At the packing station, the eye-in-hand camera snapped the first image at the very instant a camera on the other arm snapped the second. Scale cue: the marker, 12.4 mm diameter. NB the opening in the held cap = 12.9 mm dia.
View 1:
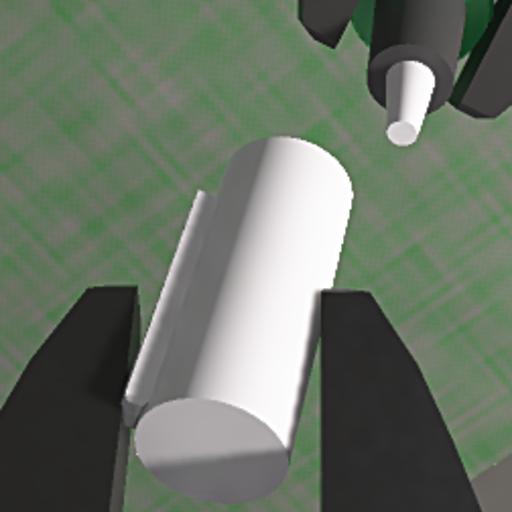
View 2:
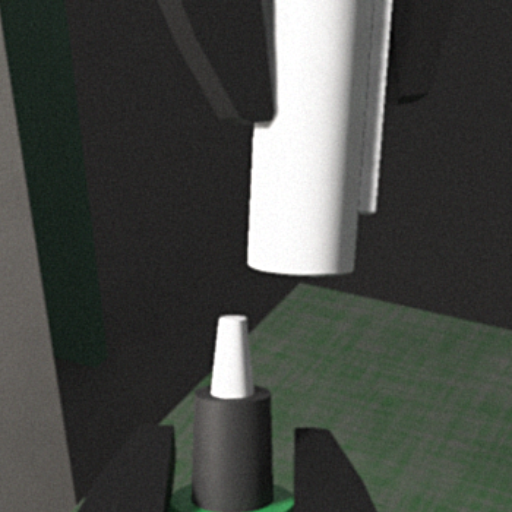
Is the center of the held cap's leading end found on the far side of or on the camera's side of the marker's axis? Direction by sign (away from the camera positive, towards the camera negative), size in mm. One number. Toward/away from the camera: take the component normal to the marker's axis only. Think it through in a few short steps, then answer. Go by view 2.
View 2: leading end at [300, 267], marker at [233, 318]
View 1: leading end at [288, 187], marker at [402, 133]
Let g be the gap along the axis, d the offset away from view 2's camera, and s the offset to the right in view 2
s ≈ 9.9 mm
In view 2 it looks 7.7 mm out along the axis: 0.98 g + 0.18 d - 0.01 s = 7.7
In view 1 it looks 8.5 mm out along the axis: 0.61 g + 0.74 d - 0.28 s = 8.5
Solving: g = 6.1 mm, d = 10.2 mm
So: 10.2
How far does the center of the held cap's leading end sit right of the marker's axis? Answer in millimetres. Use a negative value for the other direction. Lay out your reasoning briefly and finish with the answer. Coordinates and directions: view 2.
Leading end at [300, 267], marker at [233, 318]
Gap along the axis ≈ 5.9 mm
Pushed straight on, it lands at [300, 307]
Its miss has a component of 66.7 px right
Scale that way ≈ 6.77 px/mm
Offset = 66.7 / 6.77 = 9.9 mm
So: 9.9
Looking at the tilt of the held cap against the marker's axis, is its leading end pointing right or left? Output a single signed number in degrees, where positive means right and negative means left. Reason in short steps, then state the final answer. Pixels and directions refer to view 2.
Leading end at [300, 267]
30 mm back along its center line: [313, 57]
If it were straight, that would be at [305, 57]
The difference has a component of 8.3 px right
At about 6.99 px/mm, that's 8.3 / 6.99 = 1.2 mm
Its rear end leans asin(1.2 / 30) = 2° that way, so its leading end points left
So: -2
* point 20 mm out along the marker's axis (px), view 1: [386, 241]
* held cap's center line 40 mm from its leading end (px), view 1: [218, 429]
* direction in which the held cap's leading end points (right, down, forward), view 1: [0.14, -0.68, 0.72]
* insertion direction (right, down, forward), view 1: [0.11, -0.69, 0.72]
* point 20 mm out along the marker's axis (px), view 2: [233, 174]
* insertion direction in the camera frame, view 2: [-0.02, 0.96, 0.29]
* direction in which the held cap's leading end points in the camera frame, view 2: [-0.06, 0.96, 0.28]
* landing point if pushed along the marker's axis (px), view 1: [295, 157]
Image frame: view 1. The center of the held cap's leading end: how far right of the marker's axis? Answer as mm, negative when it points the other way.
-12.5
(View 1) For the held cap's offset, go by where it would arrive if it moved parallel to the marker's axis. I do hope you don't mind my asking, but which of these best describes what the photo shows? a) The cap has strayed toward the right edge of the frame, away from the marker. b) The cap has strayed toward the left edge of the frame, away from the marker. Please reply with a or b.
b
